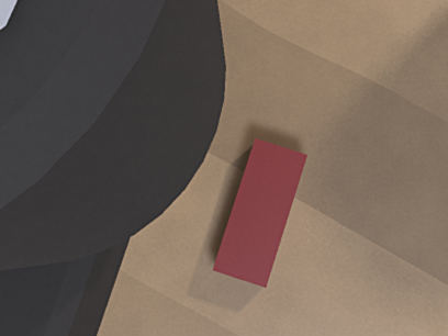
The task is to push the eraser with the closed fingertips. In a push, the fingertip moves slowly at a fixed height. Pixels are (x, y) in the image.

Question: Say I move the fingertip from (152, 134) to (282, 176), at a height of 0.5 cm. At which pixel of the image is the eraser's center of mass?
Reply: (260, 212)

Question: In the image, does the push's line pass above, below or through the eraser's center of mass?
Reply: Above it

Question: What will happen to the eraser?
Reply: It slides, and turns clockwise by about 35° (seen from above).
